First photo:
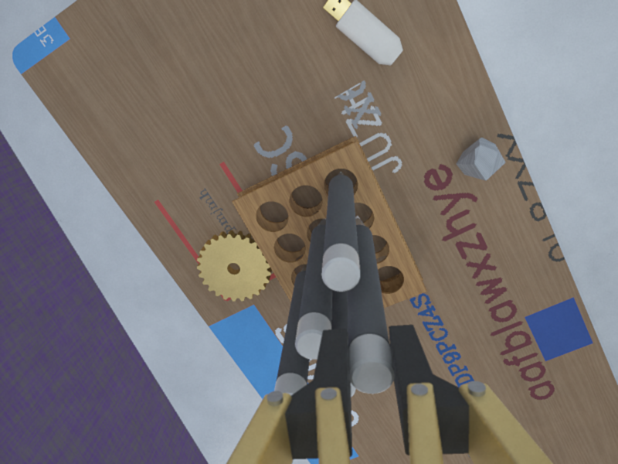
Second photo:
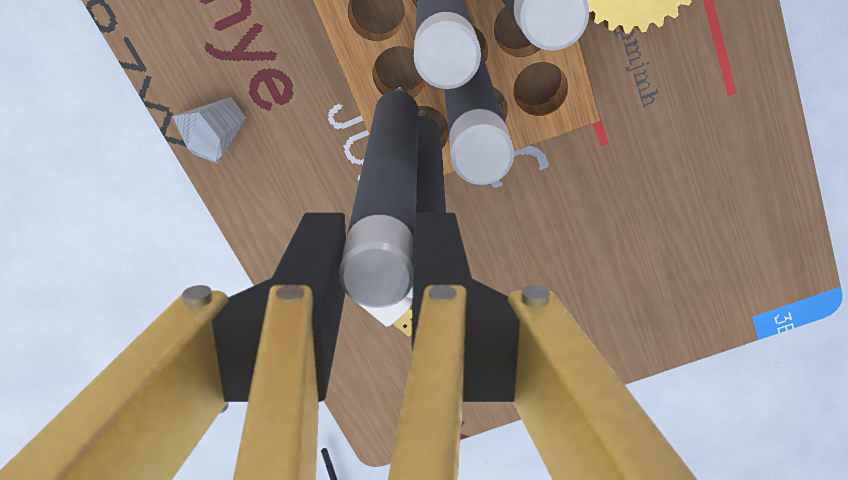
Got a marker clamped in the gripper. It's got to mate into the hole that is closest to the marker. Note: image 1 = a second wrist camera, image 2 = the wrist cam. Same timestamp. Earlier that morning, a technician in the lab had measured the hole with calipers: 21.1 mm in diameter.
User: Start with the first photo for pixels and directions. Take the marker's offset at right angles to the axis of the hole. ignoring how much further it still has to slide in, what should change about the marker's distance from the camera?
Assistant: make it farther
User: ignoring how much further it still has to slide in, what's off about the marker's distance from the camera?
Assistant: it's too close
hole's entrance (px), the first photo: (357, 218)
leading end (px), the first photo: (357, 216)
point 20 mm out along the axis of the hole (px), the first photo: (358, 230)
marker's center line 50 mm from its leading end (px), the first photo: (360, 250)
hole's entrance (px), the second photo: (400, 74)
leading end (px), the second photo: (399, 88)
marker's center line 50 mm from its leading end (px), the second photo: (394, 127)
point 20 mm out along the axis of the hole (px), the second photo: (398, 86)
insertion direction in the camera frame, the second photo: [0.00, -0.43, 0.90]
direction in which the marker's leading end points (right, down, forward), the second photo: [0.00, -0.43, 0.90]
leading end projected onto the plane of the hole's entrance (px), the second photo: (400, 84)
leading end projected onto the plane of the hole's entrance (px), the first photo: (356, 212)
